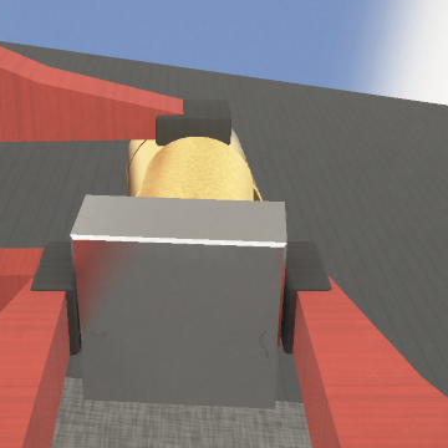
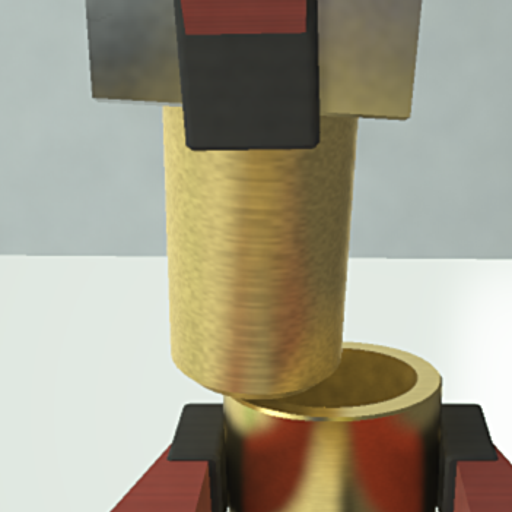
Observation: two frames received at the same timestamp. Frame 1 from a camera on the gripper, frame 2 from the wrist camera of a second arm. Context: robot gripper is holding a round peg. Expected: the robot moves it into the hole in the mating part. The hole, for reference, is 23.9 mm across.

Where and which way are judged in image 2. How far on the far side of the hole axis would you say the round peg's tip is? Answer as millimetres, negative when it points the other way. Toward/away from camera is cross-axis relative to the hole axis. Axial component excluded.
0.4
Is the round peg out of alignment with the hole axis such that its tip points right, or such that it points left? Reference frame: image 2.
Left
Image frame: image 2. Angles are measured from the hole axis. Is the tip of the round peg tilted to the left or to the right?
The tip is tilted to the left.
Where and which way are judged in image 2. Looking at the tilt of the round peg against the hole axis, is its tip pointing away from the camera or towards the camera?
Away
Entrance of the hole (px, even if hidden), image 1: (197, 224)
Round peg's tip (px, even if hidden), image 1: (198, 183)
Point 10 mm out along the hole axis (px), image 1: (202, 244)
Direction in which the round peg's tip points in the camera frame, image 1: [0.06, -0.51, 0.86]
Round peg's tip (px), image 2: (256, 363)
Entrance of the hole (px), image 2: (332, 375)
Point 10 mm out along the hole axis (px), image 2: (332, 306)
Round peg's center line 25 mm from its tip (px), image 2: (259, 189)
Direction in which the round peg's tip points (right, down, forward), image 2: [-0.06, 0.85, 0.52]
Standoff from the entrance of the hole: 1.7 mm
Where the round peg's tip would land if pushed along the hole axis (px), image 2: (256, 375)
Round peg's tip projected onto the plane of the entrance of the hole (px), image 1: (198, 180)
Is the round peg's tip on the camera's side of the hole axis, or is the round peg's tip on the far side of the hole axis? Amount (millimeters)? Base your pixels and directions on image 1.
Camera's side, 10.4 mm
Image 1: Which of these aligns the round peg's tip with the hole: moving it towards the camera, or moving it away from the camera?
Away
